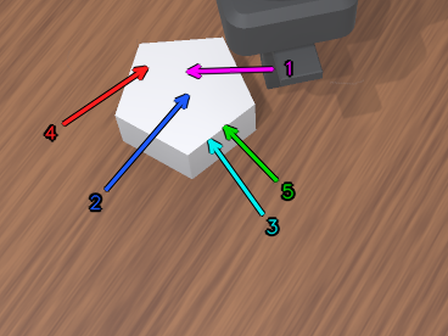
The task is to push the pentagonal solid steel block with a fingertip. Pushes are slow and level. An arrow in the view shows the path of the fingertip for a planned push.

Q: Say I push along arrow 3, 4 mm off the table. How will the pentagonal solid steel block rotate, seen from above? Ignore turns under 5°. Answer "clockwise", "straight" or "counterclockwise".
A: straight
